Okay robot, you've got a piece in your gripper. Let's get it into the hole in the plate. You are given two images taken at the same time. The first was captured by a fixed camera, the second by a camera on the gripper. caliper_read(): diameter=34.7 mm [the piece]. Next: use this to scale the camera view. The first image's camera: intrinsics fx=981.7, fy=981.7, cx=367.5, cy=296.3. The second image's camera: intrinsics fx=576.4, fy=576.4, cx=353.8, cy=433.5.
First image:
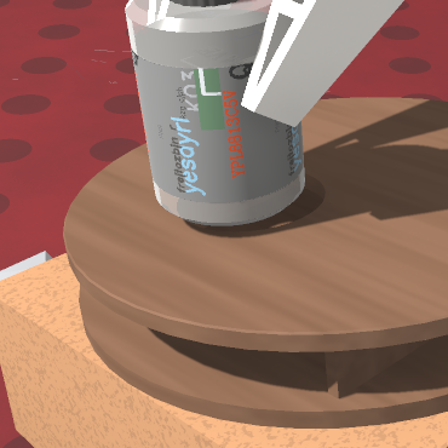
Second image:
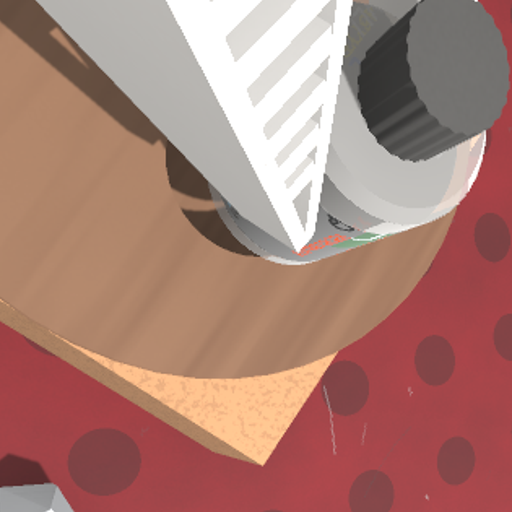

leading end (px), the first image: (231, 192)
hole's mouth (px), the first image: (251, 197)
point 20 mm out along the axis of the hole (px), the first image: (241, 118)
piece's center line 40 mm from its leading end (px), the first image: (212, 25)
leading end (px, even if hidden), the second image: (282, 184)
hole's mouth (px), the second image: (250, 171)
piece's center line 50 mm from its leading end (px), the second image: (420, 91)
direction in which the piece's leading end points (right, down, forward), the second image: [-0.50, -0.11, 0.86]
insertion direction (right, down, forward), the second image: [-0.43, -0.16, 0.89]
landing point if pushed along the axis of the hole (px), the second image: (276, 188)
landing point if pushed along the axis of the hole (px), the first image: (233, 208)
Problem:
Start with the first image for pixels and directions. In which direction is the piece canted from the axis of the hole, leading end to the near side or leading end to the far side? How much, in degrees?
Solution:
far side, 5°
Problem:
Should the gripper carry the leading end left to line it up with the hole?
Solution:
no
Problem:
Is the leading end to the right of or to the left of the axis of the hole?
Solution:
left
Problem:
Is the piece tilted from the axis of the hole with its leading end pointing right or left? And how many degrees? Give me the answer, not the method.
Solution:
left, 1°
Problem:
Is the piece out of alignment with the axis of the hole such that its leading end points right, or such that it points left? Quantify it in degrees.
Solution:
left, 1°
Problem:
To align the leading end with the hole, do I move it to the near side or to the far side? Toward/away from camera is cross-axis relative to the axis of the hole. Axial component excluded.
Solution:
far side
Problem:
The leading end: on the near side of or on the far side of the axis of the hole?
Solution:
near side
